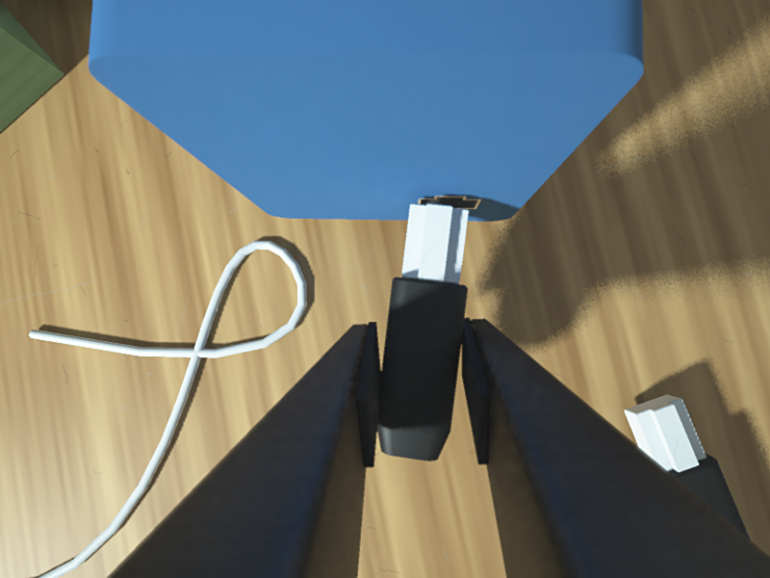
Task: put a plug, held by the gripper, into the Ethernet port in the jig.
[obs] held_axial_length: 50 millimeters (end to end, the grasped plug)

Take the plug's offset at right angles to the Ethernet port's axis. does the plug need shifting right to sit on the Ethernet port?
yes

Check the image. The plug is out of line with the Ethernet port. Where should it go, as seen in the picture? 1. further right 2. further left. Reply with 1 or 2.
1

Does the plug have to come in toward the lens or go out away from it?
out

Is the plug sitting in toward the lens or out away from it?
in

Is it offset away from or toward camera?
Toward

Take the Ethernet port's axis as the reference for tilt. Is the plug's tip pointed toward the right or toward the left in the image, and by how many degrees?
Toward the right, 6°

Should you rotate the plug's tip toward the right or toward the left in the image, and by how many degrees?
Toward the left, 6°

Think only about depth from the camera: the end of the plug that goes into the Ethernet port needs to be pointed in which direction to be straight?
Away from the camera
